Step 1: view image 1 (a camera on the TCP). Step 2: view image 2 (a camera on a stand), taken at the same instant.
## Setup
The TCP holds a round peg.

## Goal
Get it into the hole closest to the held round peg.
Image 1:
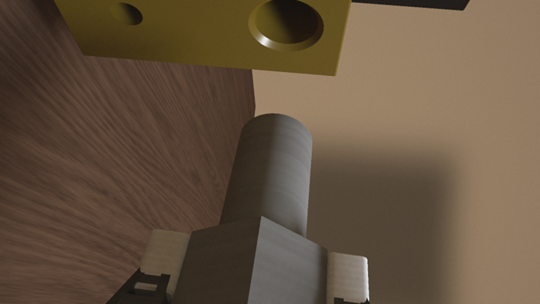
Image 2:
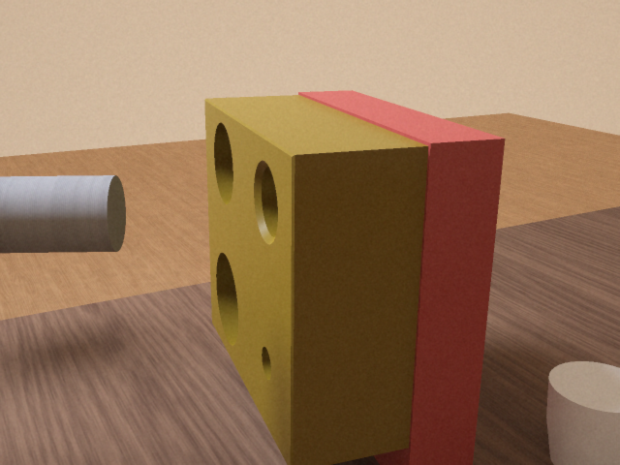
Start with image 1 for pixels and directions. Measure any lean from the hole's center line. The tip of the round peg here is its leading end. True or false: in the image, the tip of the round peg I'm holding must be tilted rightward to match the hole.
False
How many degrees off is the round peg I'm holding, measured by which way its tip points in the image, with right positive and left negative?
2°
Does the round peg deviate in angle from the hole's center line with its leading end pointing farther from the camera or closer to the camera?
Farther
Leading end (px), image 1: (275, 141)
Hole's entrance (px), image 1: (285, 26)
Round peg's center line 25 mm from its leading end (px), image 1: (266, 204)
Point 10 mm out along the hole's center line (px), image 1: (283, 49)
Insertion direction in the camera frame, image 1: [0.10, -0.88, 0.46]
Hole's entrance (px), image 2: (265, 202)
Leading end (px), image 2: (116, 213)
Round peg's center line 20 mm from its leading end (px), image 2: (47, 214)
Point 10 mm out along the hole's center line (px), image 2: (234, 205)
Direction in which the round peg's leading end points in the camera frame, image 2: [1.00, -0.01, 0.02]
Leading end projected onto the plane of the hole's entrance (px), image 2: (266, 200)
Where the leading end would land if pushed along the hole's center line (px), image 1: (288, 28)
